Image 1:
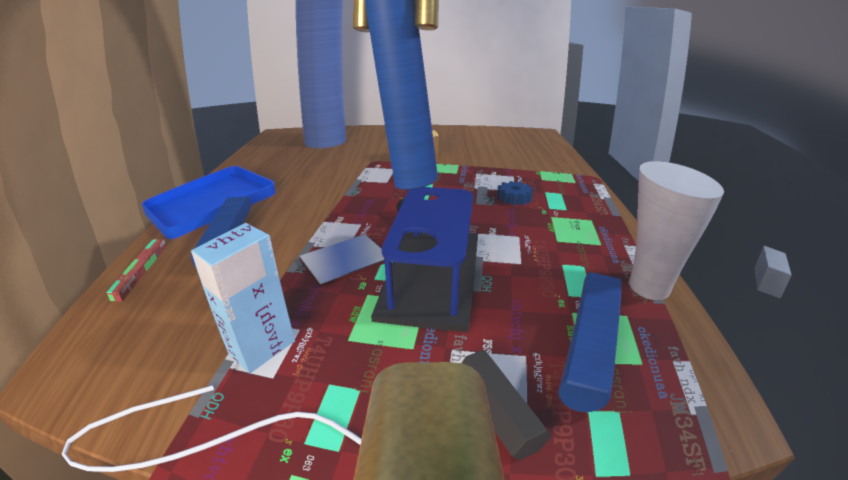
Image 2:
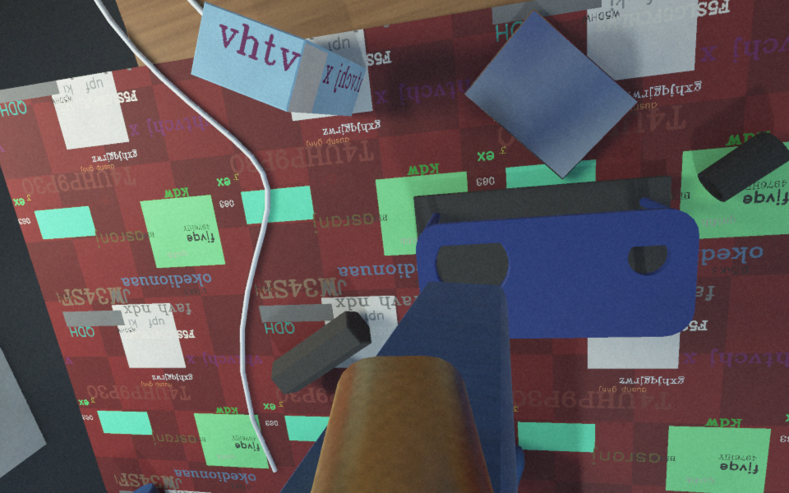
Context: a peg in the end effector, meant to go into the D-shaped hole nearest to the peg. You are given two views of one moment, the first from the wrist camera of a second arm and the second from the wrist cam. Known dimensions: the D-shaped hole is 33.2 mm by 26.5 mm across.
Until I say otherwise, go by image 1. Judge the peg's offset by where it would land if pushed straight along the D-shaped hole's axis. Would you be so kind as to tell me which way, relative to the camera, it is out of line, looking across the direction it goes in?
Toward the camera
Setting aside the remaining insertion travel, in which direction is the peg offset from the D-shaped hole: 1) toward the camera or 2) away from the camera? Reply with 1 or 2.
1
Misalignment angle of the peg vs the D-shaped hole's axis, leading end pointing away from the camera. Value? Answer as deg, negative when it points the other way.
1
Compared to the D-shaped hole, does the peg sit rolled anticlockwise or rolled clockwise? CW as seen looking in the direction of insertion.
Clockwise
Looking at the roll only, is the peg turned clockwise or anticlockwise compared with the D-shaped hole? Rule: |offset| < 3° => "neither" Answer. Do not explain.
Clockwise
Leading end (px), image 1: [414, 180]
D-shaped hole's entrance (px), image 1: [414, 239]
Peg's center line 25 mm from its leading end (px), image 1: [408, 144]
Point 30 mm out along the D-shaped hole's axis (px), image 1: [413, 200]
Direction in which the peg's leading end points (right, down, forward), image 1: [0.13, 0.85, 0.51]
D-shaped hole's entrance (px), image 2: [471, 265]
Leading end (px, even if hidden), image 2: [463, 306]
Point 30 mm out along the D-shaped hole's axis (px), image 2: [470, 288]
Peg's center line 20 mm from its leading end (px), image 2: [458, 323]
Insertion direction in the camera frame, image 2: [0.19, -0.26, 0.95]
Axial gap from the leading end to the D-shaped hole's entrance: 45.7 mm
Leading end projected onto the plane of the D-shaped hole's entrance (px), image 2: [467, 267]
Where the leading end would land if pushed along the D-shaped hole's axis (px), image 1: [415, 240]
